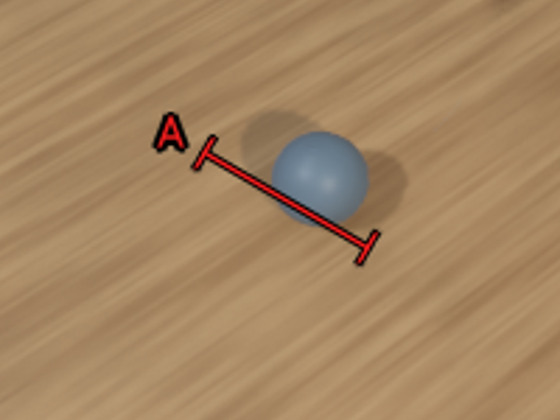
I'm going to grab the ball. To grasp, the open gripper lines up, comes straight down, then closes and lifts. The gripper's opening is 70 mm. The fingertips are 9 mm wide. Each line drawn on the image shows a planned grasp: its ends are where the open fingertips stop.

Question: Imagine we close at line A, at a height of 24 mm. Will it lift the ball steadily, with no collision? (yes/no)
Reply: no
